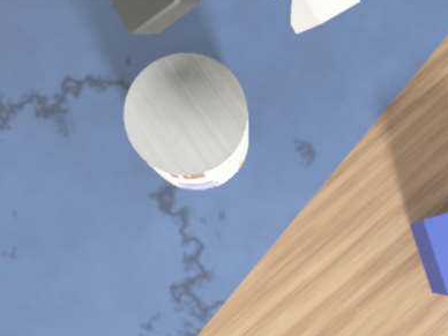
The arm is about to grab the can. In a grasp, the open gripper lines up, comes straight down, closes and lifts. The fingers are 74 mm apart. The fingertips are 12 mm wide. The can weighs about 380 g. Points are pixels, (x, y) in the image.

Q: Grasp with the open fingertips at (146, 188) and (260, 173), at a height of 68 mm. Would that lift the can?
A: No.
